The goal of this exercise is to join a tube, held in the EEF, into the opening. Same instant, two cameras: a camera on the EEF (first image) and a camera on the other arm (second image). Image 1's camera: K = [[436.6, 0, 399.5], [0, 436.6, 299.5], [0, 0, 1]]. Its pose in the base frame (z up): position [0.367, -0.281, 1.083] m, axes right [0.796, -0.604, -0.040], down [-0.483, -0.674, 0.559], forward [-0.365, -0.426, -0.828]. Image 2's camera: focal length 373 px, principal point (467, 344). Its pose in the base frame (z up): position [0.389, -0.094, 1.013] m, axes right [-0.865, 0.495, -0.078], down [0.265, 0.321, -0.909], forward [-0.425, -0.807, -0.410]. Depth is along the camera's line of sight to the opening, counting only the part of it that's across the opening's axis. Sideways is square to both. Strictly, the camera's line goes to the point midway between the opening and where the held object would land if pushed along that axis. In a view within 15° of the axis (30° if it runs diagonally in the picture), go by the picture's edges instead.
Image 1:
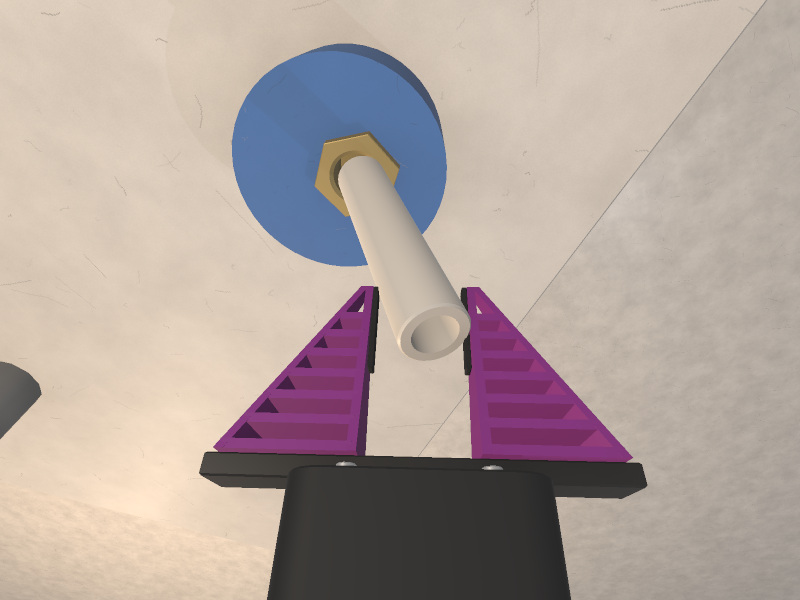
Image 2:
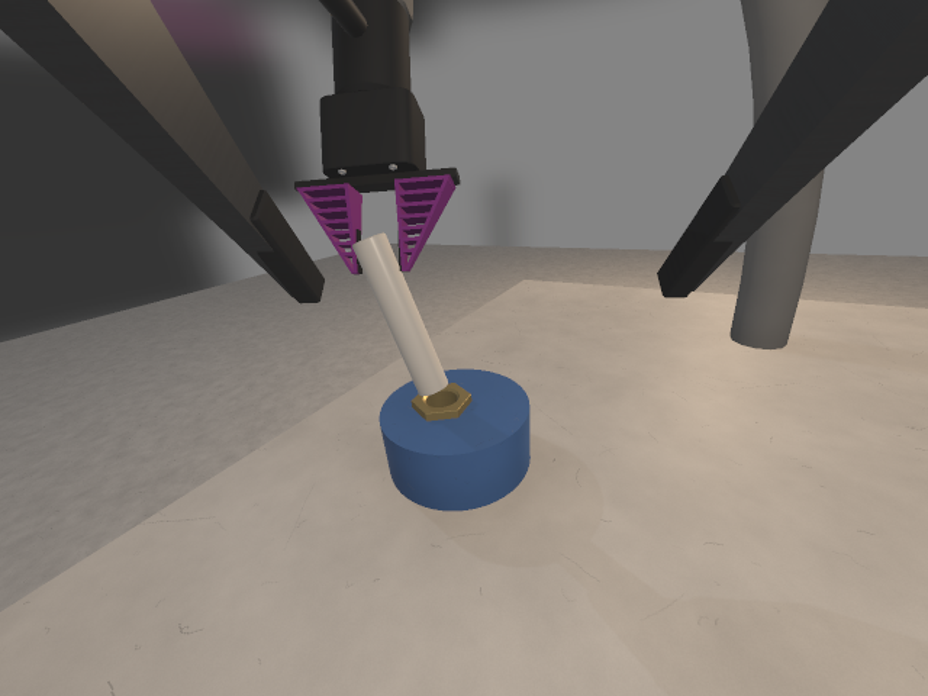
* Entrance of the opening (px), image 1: (356, 178)
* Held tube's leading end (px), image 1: (361, 179)
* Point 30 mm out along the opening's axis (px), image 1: (348, 199)
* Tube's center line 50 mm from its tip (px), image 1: (385, 228)
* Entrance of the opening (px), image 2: (441, 397)
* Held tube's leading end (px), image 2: (433, 387)
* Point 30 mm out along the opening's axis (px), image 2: (436, 362)
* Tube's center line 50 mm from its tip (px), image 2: (407, 327)
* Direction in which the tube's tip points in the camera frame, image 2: [0.36, 0.90, 0.26]
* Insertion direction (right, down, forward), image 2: [0.08, 0.91, 0.41]
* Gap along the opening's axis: 9.8 mm
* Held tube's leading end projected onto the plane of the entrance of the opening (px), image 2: (435, 399)
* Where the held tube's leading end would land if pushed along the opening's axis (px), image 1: (363, 172)

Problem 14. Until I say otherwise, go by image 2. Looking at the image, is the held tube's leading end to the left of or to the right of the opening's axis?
Left

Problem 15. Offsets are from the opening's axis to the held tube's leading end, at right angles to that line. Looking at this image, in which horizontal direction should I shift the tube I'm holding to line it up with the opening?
To the right.

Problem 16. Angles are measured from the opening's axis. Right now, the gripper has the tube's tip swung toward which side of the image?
Right

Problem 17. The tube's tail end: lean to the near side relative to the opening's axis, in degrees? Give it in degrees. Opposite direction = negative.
-10

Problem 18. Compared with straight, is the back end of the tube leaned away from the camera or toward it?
Away from the camera
